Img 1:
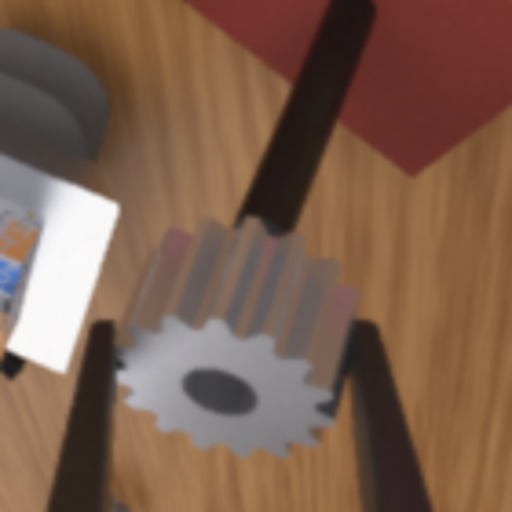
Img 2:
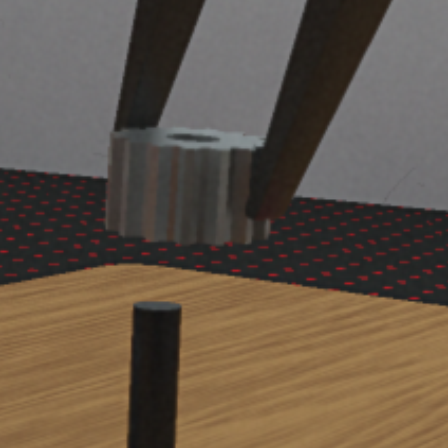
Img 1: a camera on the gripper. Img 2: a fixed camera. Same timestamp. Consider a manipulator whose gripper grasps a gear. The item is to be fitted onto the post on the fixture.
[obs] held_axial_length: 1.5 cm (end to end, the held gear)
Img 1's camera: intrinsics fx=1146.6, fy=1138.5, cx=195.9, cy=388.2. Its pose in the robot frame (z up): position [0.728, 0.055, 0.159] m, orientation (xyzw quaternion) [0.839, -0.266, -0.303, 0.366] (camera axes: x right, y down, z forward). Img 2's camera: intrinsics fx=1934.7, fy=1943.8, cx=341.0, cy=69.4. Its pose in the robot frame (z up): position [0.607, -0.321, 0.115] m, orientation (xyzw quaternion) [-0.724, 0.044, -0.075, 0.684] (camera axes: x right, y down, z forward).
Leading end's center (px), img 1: (252, 294)
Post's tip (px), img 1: (259, 238)
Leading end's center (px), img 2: (187, 229)
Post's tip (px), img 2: (157, 305)
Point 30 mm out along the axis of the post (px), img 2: (165, 121)
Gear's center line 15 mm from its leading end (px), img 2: (193, 138)
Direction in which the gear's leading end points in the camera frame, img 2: [-0.07, 0.99, 0.09]
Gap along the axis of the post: 12.4 mm
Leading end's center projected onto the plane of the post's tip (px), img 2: (183, 305)
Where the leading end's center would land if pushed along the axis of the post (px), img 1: (280, 224)

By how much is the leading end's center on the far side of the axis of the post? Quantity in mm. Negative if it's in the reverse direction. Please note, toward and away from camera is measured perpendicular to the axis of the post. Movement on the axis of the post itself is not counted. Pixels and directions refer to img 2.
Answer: 1.1

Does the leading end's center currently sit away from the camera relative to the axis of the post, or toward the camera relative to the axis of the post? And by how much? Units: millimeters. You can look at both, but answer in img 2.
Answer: Away, 1.1 mm

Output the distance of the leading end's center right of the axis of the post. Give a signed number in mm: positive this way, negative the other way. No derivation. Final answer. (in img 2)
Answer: 4.3

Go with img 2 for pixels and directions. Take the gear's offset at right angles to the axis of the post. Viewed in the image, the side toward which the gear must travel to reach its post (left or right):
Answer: Left
